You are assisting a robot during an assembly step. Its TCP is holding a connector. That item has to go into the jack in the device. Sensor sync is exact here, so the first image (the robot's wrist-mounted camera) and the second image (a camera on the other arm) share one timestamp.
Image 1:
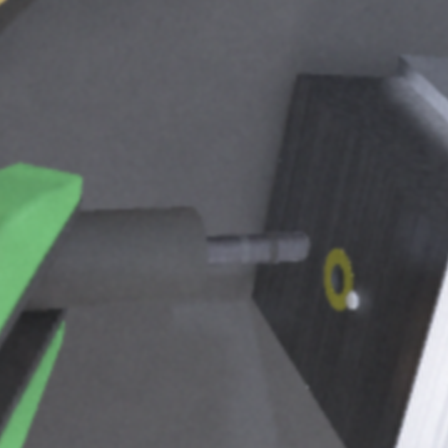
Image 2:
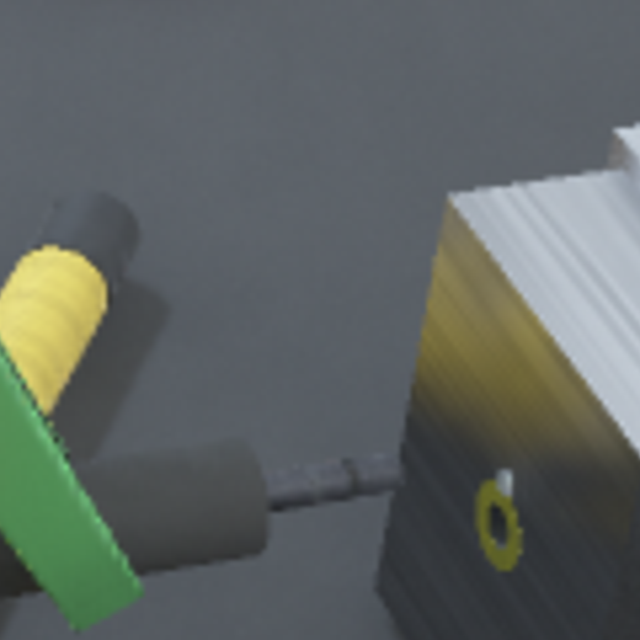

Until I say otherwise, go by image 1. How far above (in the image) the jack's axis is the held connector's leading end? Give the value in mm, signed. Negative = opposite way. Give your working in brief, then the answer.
Tip at (305, 245), jack at (338, 279)
Gap along the axis ≈ 6.7 mm
Pushed straight in, it lands at (355, 243)
Its miss has a component of 35.3 px up in the image
Scale that way ≈ 7.85 px/mm
Offset = 35.3 / 7.85 = 4.5 mm
Final answer: 4.5
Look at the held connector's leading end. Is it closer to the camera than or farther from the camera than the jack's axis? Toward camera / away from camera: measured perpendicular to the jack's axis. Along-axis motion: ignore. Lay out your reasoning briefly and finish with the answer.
Image 1: tip at (305, 245), jack at (338, 279)
Image 2: tip at (396, 471), jack at (498, 525)
Let g be the gap along the axis, d the offset away from image 1's camera, and s the offset downward in image 1
s ≈ -4.5 mm
In image 1 it looks 3.7 mm out along the axis: 0.9 g + 0.44 d + 0.01 s = 3.7
In image 2 it looks -6.1 mm across the axis (down is positive): 0.98 d + 0.18 s = -6.1
Solving: g = 6.8 mm, d = -5.4 mm
Final answer: closer
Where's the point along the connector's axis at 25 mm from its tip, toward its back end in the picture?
(92, 257)
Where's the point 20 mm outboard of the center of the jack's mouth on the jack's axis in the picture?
(184, 291)
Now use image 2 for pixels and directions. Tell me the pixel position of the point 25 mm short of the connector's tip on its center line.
(125, 516)
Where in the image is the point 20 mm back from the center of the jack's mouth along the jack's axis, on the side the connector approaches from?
(281, 562)
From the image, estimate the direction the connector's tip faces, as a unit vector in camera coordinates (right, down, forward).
[0.97, -0.15, 0.19]
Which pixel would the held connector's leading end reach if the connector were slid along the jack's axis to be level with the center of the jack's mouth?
(468, 459)
